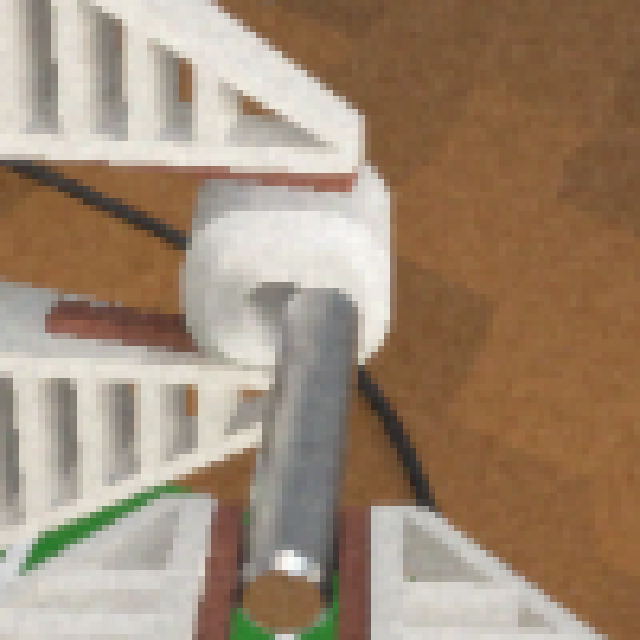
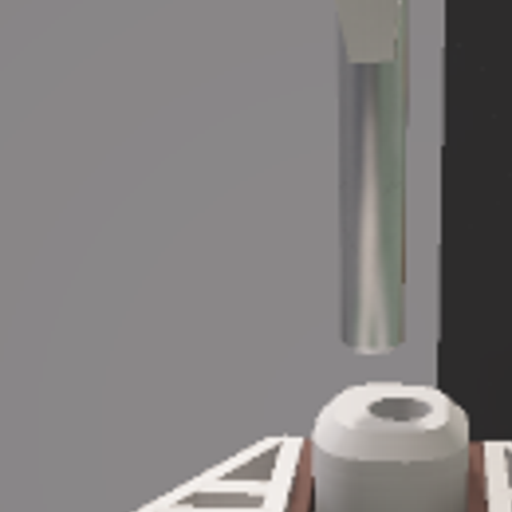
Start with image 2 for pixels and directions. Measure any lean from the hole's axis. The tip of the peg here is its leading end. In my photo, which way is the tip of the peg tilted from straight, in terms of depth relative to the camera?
Away from the camera

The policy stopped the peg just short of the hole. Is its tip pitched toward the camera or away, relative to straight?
Its tip is pitched away from the camera.

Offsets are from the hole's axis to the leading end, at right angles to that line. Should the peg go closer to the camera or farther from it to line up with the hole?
Closer

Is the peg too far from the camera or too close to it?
Too far from the camera, by 4 mm.

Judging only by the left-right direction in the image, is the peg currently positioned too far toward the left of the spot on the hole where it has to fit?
Yes

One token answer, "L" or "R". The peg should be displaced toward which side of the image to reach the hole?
R

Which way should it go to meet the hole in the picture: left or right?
Right
